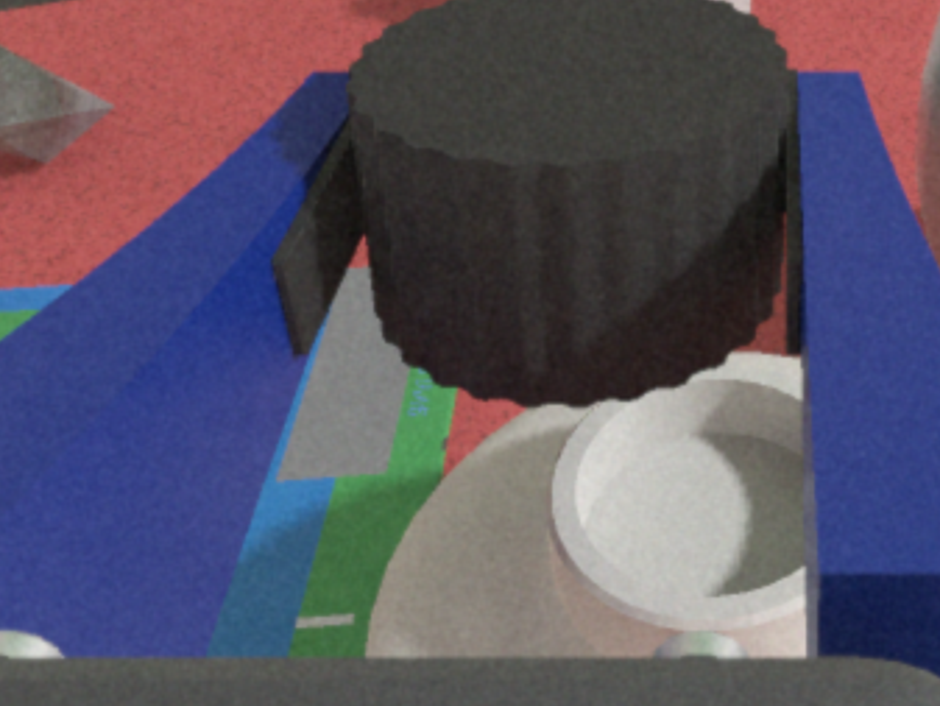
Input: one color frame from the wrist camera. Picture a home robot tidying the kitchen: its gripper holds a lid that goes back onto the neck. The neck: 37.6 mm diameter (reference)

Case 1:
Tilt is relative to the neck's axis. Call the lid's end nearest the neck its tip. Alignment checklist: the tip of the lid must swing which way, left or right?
right

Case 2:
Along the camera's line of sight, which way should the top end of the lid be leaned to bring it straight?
Toward the camera

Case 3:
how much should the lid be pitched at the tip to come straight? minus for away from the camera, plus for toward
-5°

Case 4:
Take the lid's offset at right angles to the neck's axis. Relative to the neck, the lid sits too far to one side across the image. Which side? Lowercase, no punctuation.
left

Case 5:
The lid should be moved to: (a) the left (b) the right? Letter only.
b

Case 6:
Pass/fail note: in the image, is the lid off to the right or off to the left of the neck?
Off to the left

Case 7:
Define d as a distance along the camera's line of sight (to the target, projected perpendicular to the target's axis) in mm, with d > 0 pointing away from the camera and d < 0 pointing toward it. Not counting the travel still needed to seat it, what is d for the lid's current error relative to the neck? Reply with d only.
8.8

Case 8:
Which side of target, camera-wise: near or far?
Far.

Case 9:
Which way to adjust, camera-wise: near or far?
Near.
